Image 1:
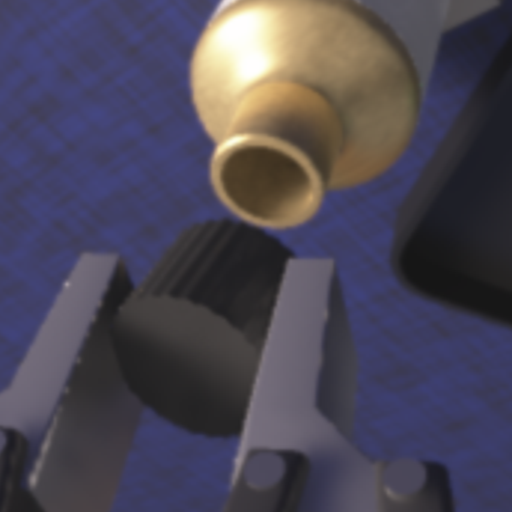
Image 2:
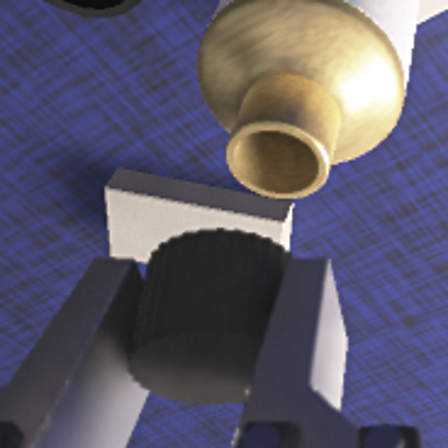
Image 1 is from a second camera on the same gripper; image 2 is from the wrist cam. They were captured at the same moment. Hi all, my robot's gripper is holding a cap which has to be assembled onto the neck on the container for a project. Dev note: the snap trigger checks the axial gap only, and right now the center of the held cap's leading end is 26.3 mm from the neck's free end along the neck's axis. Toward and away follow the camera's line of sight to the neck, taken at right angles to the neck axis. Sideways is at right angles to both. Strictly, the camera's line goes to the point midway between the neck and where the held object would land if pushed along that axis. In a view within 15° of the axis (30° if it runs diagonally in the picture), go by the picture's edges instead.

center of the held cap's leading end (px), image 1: [242, 289]
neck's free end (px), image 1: [266, 184]
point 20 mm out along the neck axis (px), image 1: [233, 266]
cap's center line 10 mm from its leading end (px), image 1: [214, 331]
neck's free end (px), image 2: [276, 163]
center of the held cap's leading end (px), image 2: [225, 270]
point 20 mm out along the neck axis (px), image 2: [253, 237]
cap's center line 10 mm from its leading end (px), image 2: [219, 321]
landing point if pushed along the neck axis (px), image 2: [260, 169]
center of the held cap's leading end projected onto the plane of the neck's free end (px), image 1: [284, 177]
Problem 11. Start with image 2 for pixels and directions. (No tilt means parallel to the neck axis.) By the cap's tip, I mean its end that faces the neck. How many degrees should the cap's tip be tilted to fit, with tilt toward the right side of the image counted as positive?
9°
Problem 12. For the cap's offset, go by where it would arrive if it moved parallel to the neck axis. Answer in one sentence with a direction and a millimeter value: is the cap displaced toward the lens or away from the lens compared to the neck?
It is displaced 3.0 mm away from the lens.
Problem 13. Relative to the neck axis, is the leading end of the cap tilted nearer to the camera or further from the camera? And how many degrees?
nearer, 6°
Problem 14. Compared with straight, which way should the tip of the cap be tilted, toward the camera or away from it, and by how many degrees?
Away from the camera, 6°
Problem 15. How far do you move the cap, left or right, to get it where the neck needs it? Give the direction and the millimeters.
2.6 mm right
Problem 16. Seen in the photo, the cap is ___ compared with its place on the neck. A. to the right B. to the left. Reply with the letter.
B
